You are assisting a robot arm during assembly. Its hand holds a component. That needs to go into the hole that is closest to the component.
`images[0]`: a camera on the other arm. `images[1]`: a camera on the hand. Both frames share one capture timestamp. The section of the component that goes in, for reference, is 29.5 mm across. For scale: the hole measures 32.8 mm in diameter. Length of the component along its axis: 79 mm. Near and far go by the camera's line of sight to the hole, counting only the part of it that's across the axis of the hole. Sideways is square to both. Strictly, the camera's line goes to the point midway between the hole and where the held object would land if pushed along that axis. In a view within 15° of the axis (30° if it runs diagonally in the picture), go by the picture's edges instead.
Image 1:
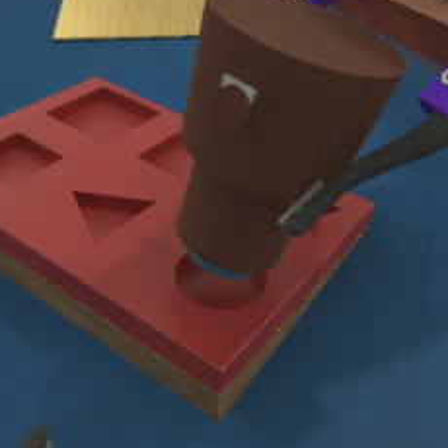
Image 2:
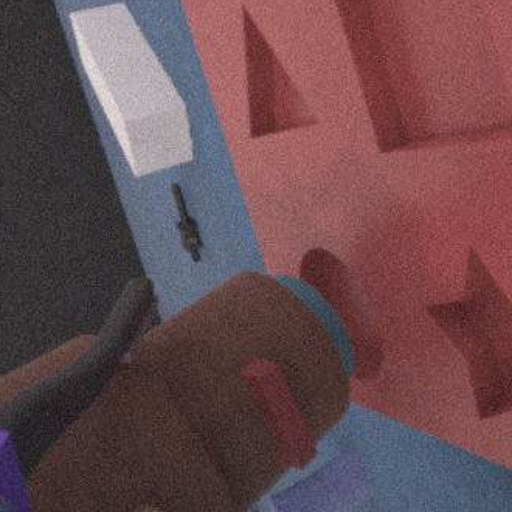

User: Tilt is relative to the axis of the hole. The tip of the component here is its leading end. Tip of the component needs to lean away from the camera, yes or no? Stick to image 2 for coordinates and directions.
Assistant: No
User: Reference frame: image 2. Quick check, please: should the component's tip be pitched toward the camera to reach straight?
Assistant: Yes
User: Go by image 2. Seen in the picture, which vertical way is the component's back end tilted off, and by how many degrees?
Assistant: Down, 10°
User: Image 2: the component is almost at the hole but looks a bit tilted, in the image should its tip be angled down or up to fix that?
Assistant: its tip should be angled down.
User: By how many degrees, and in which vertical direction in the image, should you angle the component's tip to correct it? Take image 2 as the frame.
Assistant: 10° down
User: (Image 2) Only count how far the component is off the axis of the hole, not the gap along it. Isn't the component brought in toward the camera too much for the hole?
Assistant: Yes
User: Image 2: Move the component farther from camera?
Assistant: Yes
